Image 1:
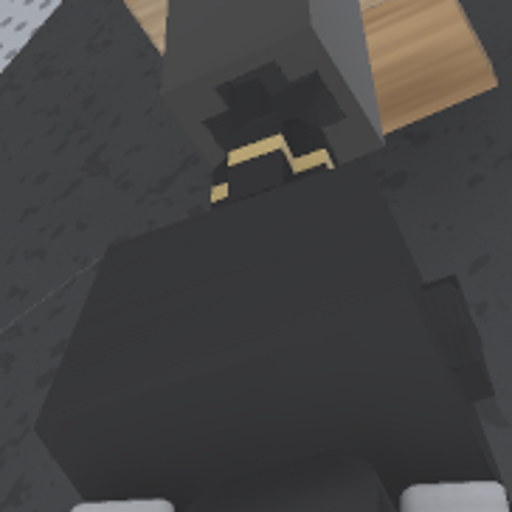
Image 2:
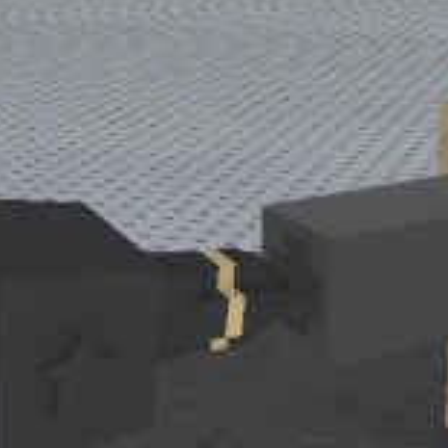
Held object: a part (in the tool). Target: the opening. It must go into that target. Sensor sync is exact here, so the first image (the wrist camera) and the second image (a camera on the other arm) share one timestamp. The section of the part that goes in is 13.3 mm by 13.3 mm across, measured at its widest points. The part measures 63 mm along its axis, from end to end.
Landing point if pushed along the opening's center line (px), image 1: (276, 123)
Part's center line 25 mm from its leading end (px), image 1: (281, 273)
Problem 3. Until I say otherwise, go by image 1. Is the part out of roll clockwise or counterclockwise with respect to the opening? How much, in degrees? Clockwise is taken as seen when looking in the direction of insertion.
5° clockwise
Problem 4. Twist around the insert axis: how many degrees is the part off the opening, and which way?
5°, clockwise
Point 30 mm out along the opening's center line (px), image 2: (113, 321)
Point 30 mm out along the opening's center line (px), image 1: (284, 306)
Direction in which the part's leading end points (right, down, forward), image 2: [0.87, -0.15, 0.47]
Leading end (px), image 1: (277, 133)
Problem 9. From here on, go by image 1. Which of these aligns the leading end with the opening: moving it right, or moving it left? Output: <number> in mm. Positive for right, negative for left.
-0.2
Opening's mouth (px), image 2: (294, 284)
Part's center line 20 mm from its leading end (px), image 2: (165, 305)
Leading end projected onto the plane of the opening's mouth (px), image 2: (294, 287)
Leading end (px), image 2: (283, 290)
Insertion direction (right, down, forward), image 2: [0.88, -0.21, 0.42]
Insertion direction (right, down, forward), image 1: [-0.03, -0.53, 0.85]
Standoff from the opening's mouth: 2.0 mm
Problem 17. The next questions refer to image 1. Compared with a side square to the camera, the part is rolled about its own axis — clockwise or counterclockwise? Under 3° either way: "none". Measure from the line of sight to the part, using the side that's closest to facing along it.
Counterclockwise
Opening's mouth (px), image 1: (274, 120)
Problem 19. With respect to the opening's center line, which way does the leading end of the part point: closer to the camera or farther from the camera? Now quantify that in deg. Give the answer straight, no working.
4° farther
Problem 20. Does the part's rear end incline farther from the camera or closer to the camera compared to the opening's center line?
Closer
